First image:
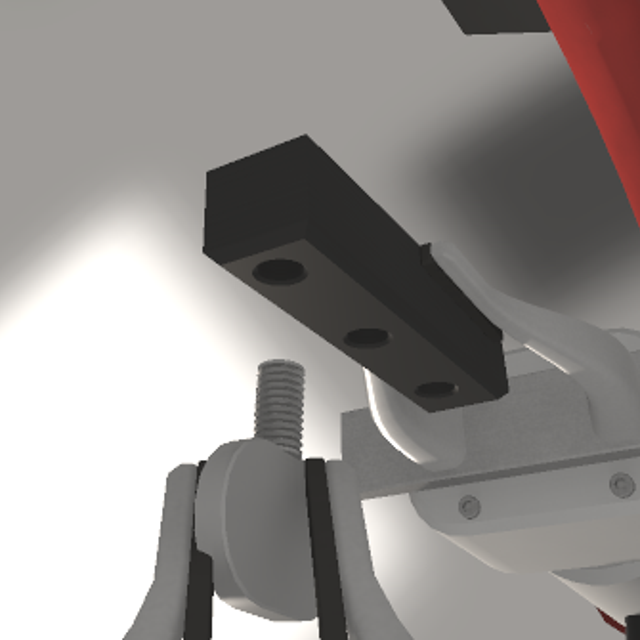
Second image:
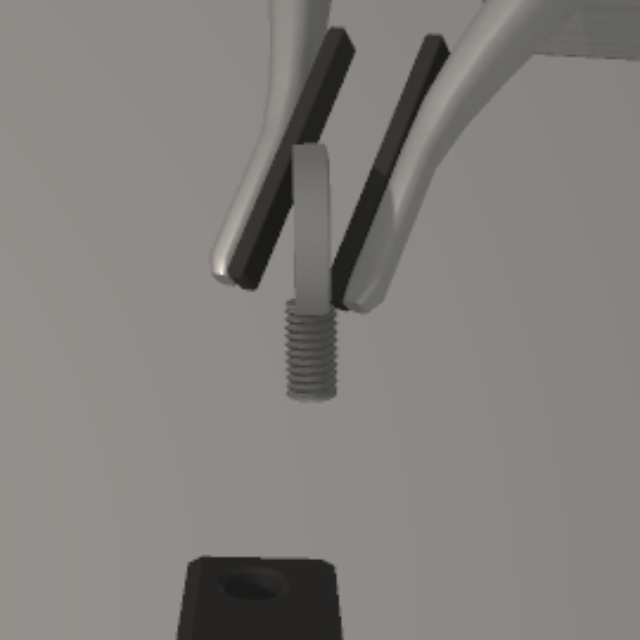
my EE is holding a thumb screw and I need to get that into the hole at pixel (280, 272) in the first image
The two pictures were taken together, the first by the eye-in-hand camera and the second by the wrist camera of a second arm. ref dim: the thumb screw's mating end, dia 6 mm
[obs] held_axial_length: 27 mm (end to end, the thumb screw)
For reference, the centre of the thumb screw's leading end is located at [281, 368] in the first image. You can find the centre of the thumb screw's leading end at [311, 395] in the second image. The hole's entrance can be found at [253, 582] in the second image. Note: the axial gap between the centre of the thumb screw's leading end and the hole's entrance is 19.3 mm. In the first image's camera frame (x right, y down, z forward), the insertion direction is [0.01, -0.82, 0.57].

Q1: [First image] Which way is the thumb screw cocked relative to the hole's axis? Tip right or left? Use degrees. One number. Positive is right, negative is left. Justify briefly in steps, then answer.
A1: Tip at [281, 368]
20 mm back along its center line: [272, 540]
If it were straight, that would be at [282, 540]
The difference has a component of 10.1 px left
At about 9.12 px/mm, that's 10.1 / 9.12 = 1.1 mm
Its rear end leans asin(1.1 / 20) = 3° that way, so its tip points right
=> 3

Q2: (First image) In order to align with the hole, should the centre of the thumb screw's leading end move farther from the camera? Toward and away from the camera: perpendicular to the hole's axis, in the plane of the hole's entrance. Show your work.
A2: The first image: tip at [281, 368], hole at [280, 272]
The second image: tip at [311, 395], hole at [253, 582]
Let g be the gap along the axis, d the offset away from the first image's camera, and s the offset to the right in the first image
s ≈ 0.1 mm
In the first image it looks 11.6 mm out along the axis: 0.88 g + 0.47 d = 11.6
In the second image it looks 21.5 mm out along the axis: 0.89 g - 0.39 d - 0.25 s = 21.5
Solving: g = 19.2 mm, d = -11.3 mm
=> Yes
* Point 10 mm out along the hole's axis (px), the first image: [280, 336]
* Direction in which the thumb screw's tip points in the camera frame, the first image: [0.07, -0.82, 0.57]
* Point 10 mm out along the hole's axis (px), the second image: [255, 501]
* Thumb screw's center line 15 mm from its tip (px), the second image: [310, 264]
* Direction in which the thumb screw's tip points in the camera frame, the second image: [0.02, 0.94, 0.35]
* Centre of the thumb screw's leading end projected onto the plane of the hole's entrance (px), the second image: [305, 547]
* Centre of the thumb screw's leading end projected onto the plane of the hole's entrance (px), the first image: [280, 232]

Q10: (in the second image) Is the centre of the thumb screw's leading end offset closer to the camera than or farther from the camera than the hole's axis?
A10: Farther

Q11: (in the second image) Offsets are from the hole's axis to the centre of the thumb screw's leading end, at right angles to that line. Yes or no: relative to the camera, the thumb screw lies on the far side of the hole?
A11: Yes
